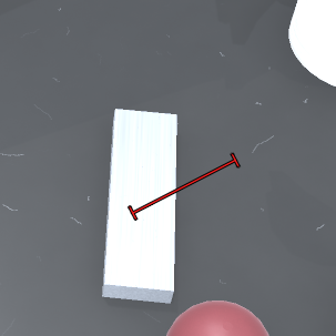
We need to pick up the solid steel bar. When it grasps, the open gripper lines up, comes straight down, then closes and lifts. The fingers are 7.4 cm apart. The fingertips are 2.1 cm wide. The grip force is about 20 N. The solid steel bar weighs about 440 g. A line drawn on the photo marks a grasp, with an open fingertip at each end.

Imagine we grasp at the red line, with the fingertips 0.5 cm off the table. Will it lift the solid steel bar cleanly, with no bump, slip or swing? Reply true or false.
false
